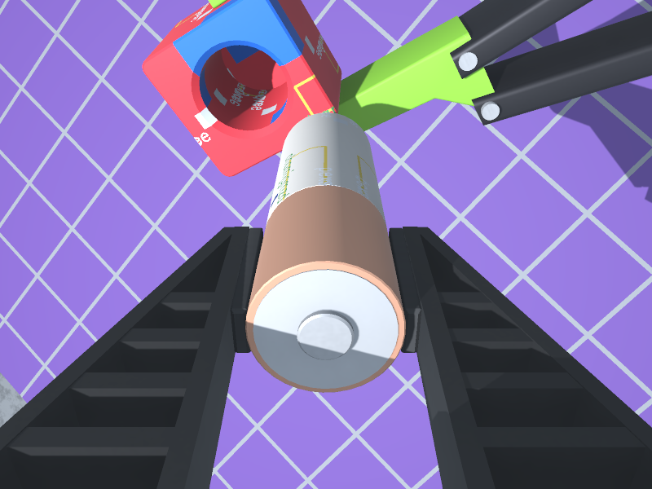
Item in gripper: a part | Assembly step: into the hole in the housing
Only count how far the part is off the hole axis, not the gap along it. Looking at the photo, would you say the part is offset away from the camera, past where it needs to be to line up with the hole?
Yes
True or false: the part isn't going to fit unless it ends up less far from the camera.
True
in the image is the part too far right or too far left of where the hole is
too far right
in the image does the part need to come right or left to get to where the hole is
left
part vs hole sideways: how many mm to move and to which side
23.1 mm, left
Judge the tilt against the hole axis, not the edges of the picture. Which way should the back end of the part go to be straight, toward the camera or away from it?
Away from the camera, by 9°.
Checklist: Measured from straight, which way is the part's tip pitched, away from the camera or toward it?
The tip is pitched 9° away from the camera.
